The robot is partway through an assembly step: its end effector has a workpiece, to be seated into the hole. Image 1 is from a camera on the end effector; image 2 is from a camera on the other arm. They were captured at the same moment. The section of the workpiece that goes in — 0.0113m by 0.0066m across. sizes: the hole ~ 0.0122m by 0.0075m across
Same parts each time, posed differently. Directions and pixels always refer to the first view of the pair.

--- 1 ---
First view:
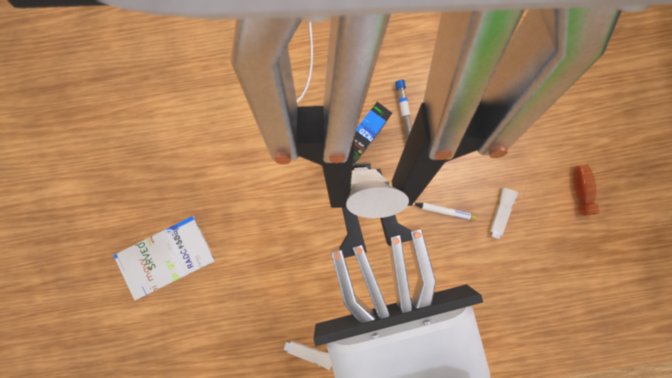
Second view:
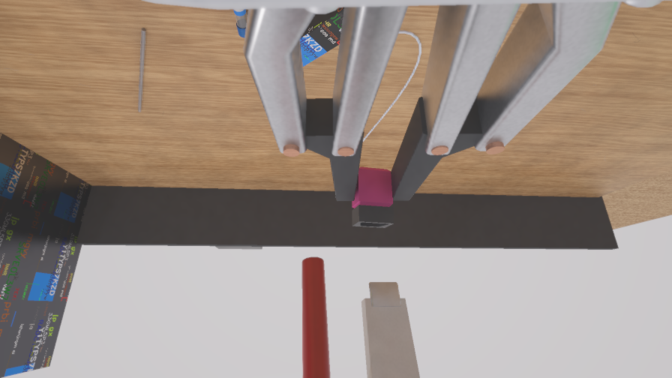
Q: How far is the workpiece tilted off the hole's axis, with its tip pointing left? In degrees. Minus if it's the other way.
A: +1
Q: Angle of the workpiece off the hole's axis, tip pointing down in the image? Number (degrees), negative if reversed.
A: -16
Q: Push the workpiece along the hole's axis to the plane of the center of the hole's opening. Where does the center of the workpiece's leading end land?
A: x=357, y=177

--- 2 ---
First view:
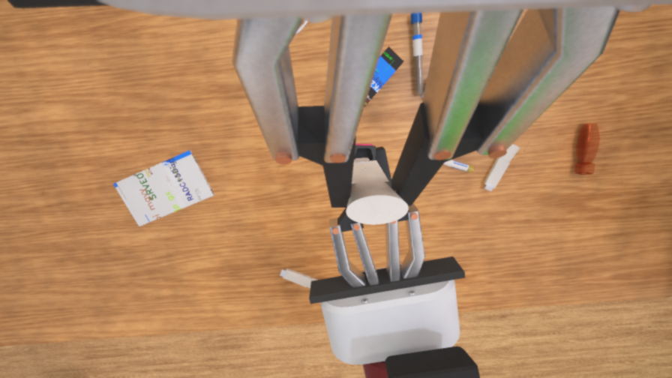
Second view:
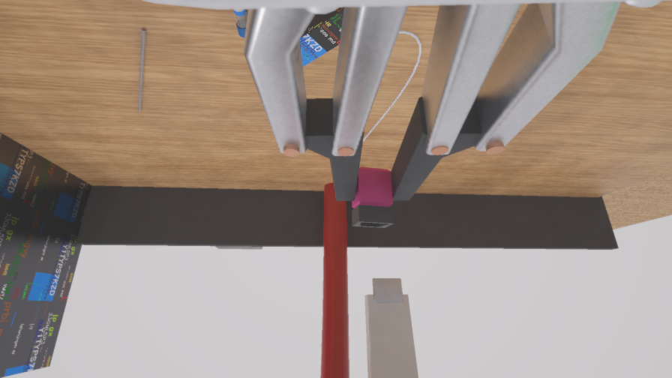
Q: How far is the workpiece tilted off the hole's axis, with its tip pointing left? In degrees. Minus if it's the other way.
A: 0
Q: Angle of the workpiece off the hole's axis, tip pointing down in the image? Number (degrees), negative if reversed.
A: -7
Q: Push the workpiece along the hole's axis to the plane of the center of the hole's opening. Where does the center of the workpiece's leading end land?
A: x=358, y=159
